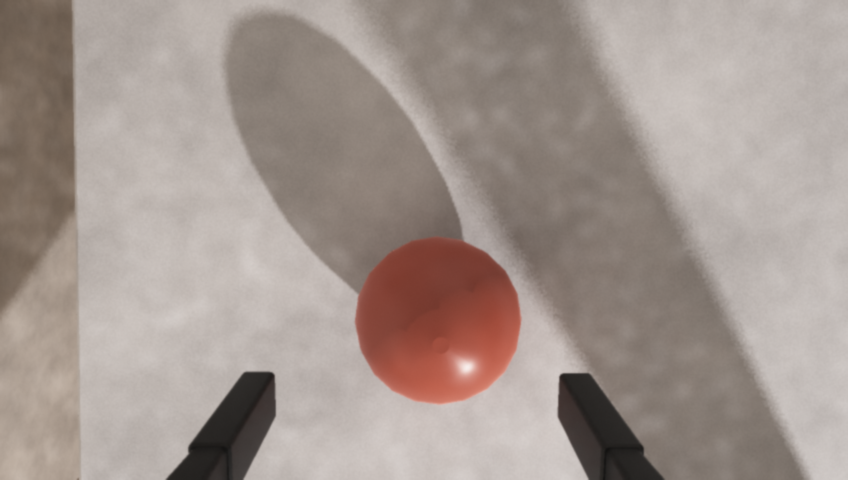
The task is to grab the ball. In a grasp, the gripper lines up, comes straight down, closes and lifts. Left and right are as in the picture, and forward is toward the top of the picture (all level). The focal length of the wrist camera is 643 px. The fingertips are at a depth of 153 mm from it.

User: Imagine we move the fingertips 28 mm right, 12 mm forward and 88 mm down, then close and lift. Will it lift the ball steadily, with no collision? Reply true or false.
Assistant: false
